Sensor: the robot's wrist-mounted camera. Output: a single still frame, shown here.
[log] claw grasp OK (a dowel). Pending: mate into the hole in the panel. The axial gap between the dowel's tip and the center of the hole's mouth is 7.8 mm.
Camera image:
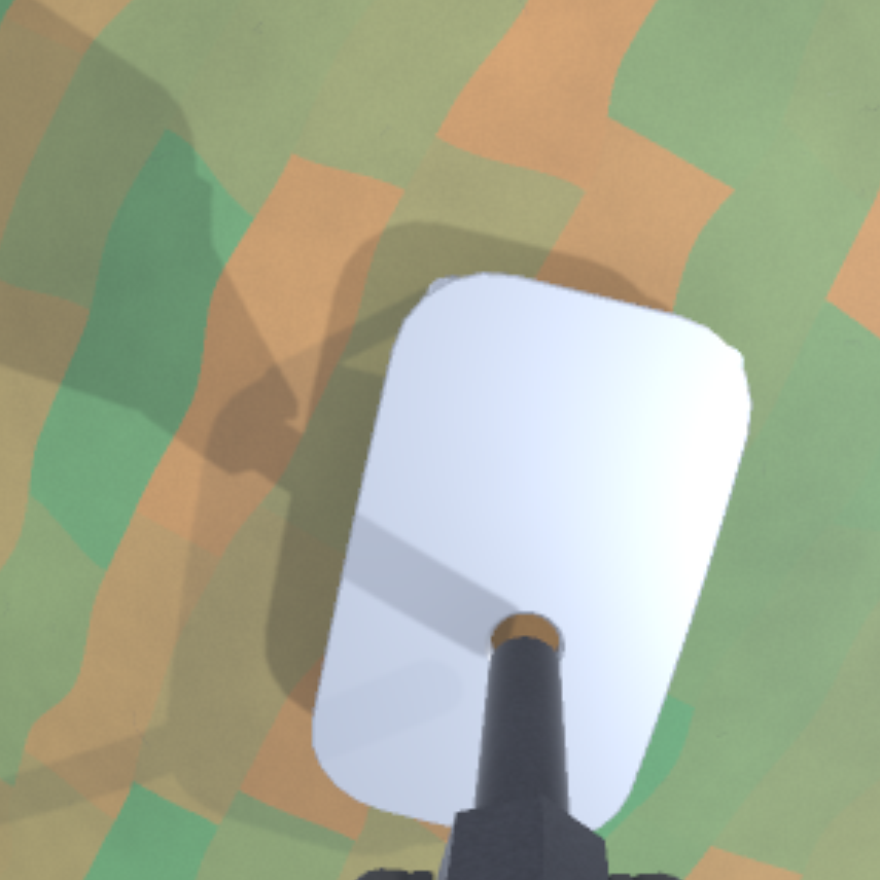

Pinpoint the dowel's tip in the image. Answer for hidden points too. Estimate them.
(524, 667)
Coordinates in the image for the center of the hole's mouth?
(524, 646)
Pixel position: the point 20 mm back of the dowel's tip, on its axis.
(523, 734)
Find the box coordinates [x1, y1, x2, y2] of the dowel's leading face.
[489, 636, 560, 697]
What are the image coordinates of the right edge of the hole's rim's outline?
(559, 647)
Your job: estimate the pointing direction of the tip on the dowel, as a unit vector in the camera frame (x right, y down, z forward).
[0.02, -0.01, 1.00]
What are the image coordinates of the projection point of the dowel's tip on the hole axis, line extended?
(524, 668)
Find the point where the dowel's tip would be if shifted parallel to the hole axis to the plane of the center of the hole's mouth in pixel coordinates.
(525, 646)
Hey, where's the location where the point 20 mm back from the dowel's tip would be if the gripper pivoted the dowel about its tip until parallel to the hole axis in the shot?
(523, 734)
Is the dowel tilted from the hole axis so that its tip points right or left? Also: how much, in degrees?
0°
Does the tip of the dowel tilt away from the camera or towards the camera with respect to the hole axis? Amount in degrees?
0°
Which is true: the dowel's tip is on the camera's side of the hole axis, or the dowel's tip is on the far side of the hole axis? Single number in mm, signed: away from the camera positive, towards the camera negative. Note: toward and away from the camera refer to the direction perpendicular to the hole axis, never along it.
0
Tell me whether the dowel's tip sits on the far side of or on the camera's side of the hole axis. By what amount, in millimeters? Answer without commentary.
0 mm
